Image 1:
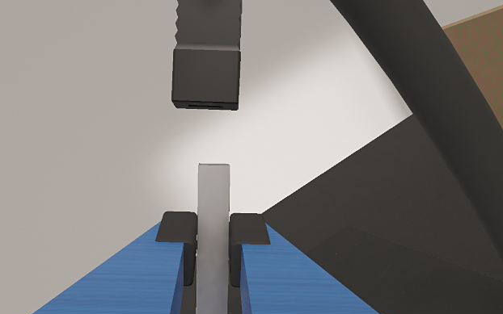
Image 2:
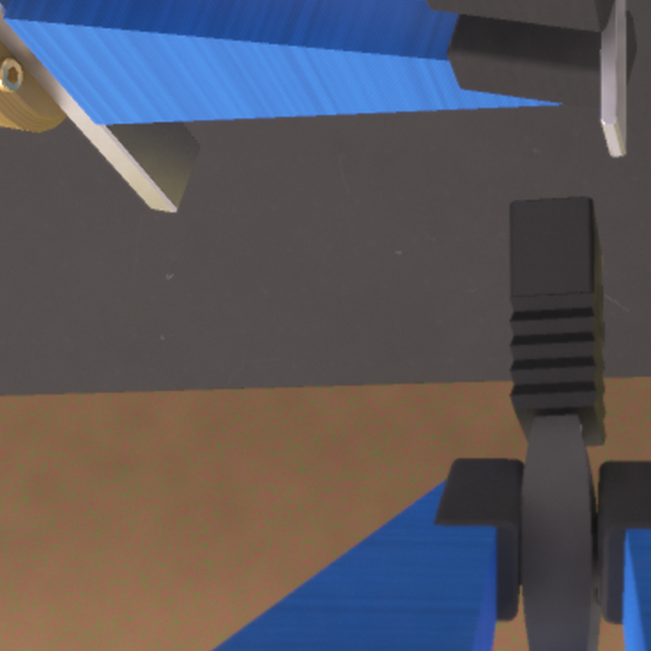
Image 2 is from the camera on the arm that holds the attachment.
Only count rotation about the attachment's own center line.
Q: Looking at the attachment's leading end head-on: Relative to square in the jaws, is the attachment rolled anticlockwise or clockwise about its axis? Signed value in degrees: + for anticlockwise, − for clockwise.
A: -6
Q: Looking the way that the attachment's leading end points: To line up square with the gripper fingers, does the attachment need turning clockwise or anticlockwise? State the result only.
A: clockwise
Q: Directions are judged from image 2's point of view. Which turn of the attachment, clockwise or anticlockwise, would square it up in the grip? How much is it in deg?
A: 6 degrees clockwise
